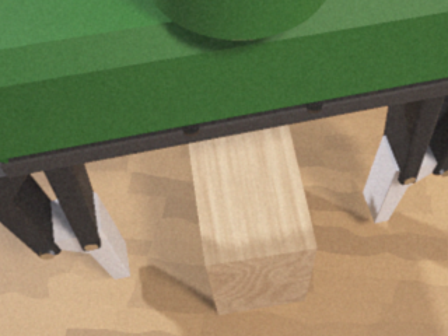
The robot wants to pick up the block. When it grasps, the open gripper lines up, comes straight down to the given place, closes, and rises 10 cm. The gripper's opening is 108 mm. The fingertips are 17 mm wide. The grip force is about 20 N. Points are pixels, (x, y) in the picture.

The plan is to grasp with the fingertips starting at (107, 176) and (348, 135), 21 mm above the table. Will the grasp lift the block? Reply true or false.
true
